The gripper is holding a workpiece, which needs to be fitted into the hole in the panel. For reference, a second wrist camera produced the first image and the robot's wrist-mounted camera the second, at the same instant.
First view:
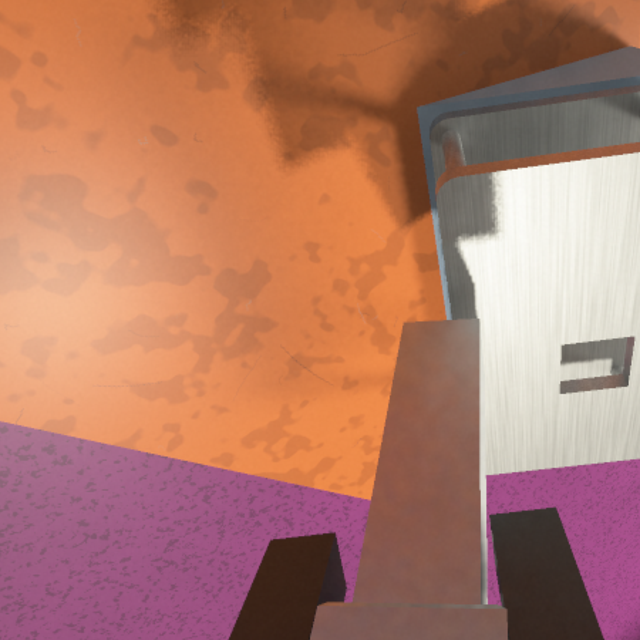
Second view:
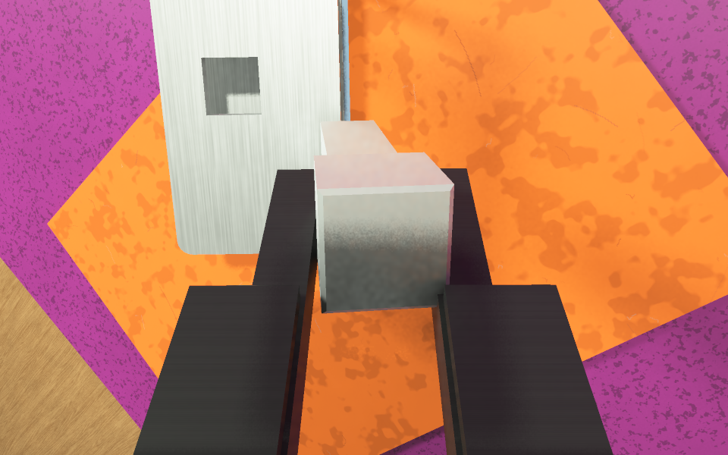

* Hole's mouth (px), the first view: (595,366)
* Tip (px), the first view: (445,349)
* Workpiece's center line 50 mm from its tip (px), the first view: (430,542)
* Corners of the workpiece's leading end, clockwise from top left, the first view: (403,322), (480,318), (484,375), (413,378)
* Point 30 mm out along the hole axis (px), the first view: (631,458)
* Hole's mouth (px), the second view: (231,86)
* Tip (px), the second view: (347,147)
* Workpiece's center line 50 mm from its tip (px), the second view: (362,187)
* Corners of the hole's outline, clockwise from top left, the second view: (201,57), (257,56), (261,114), (206,115)
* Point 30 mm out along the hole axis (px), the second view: (209,91)
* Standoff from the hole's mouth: 8 mm
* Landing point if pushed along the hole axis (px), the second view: (348,143)
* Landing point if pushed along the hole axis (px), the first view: (443,328)
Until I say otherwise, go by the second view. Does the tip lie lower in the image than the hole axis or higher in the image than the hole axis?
Lower
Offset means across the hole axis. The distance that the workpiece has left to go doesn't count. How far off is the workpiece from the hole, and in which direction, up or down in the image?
20 mm down
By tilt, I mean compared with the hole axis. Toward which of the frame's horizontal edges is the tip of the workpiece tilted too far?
Toward the top edge
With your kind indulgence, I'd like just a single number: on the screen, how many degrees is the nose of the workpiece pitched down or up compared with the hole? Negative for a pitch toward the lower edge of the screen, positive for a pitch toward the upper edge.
+3.2°
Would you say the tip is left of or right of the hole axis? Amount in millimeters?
Right, 40 mm
